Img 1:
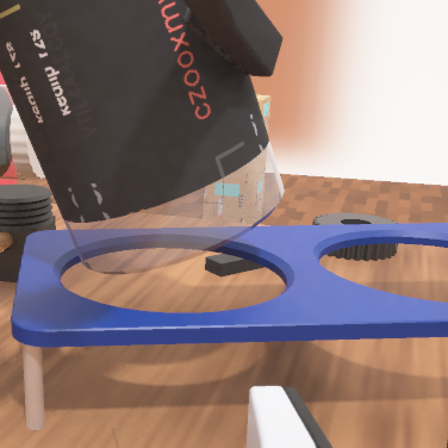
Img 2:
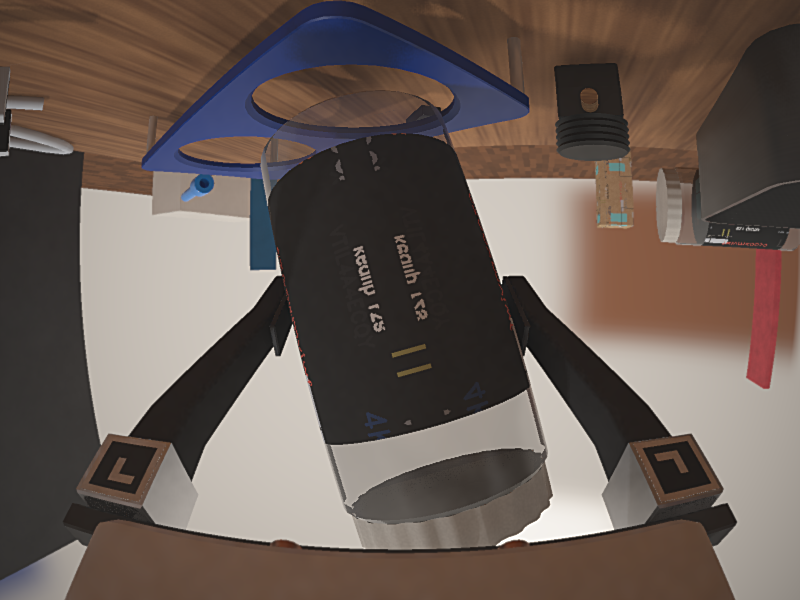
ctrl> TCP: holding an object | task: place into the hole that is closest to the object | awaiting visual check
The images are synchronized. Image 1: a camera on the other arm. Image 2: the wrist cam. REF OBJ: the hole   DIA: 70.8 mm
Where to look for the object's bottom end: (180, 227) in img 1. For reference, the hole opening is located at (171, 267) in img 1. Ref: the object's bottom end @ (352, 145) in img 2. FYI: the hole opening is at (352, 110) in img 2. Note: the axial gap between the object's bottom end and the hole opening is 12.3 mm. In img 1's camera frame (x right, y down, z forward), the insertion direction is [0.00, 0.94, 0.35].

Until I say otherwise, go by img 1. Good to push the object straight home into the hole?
Not yet. Swing the object's back end 21° right and 3° away from the camera, pivoting on its leading end. Move the object 2.3 mm left and 3.0 mm towards the camera. Then slide it straight in.
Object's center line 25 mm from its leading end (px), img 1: (153, 152)
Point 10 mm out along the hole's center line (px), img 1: (172, 236)
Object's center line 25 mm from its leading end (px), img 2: (369, 208)
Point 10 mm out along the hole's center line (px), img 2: (352, 136)
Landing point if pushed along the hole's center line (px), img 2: (353, 113)
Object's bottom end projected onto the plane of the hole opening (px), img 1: (179, 264)

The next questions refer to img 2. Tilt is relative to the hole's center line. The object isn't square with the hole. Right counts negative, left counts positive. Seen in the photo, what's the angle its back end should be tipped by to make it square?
14°

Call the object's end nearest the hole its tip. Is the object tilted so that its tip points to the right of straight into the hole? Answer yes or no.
no
